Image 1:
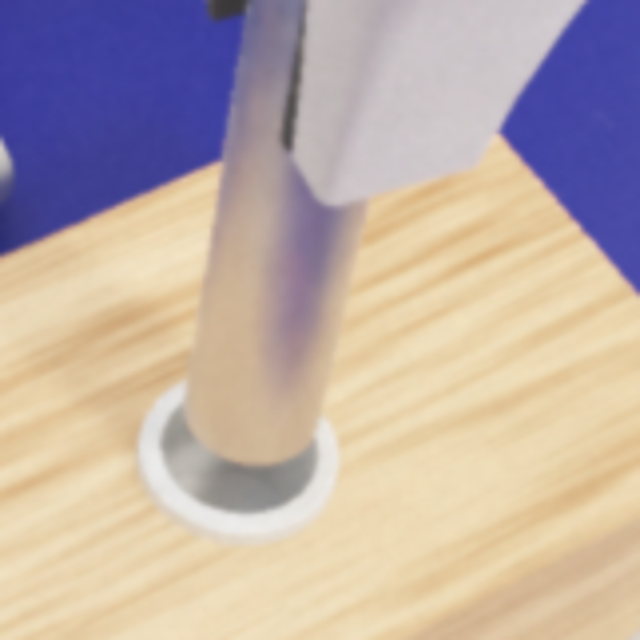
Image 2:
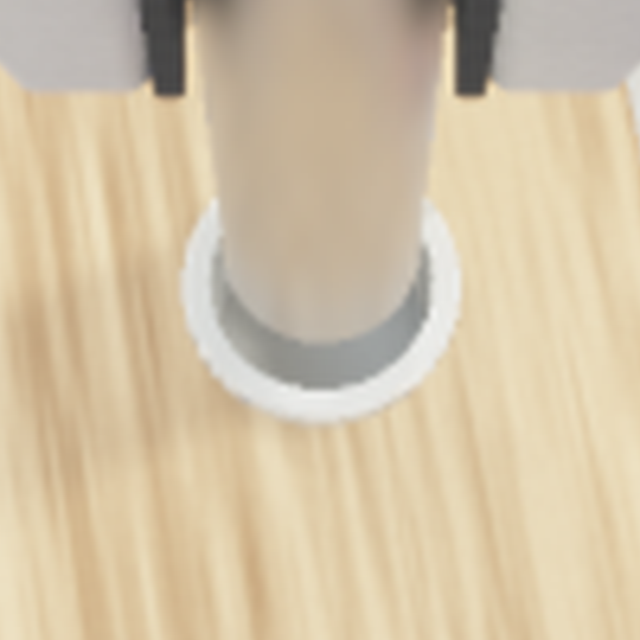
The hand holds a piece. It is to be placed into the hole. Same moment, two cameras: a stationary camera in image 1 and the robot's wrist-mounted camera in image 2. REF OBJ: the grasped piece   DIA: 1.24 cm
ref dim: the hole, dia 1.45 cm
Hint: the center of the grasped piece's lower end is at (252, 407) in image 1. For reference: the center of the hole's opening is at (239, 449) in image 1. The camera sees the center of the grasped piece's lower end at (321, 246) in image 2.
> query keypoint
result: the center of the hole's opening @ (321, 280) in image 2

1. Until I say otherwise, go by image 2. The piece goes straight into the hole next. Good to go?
Yes. It's lined up and straight, so slide it straight in.
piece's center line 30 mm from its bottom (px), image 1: (294, 190)
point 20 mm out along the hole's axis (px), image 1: (265, 313)
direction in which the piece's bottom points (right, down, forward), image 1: [-0.13, 0.53, 0.84]
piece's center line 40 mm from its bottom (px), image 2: (320, 14)
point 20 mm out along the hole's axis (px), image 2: (321, 187)
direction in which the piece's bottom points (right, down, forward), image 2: [0.00, 0.35, 0.94]
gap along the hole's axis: 0.0061 m
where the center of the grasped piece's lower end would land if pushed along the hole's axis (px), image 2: (321, 272)
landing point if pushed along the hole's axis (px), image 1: (244, 447)
